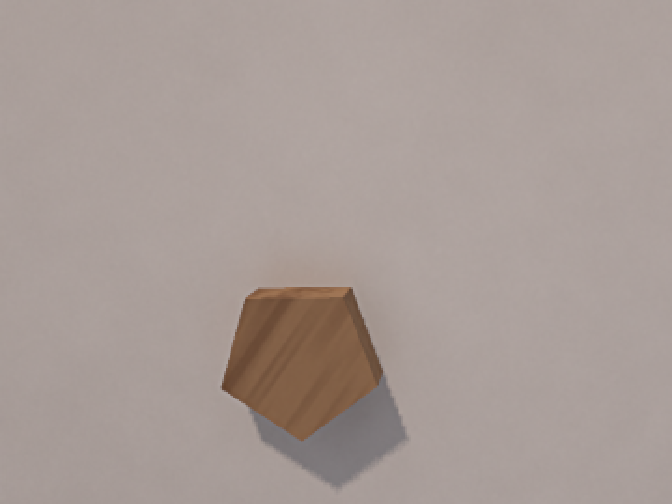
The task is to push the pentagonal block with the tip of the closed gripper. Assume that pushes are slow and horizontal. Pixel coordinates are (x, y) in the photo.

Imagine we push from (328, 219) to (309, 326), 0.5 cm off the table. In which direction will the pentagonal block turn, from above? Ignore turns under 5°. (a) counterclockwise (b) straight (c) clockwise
b

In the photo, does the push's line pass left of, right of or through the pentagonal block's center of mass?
Through it

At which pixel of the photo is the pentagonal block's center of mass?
(303, 356)

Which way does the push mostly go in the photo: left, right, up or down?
down
